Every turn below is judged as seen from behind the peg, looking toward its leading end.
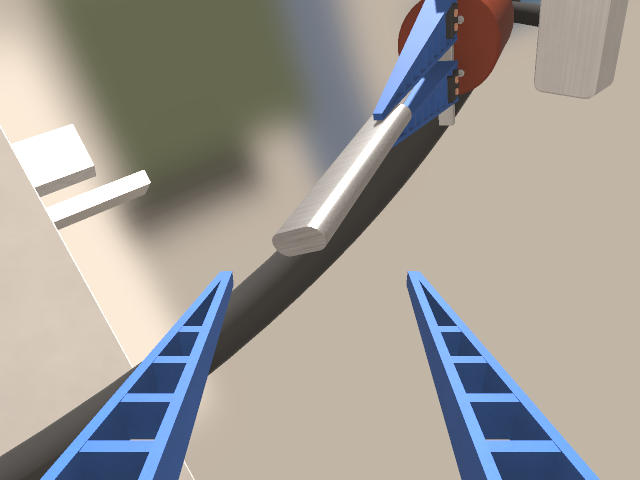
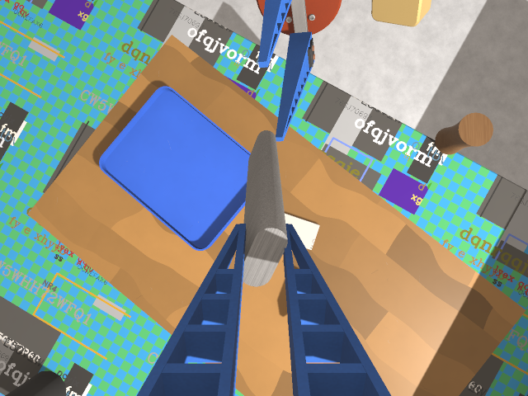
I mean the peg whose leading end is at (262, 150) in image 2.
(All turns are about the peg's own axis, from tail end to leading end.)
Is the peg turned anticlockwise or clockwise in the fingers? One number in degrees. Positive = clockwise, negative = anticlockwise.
21

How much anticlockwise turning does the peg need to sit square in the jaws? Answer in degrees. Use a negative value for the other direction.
21
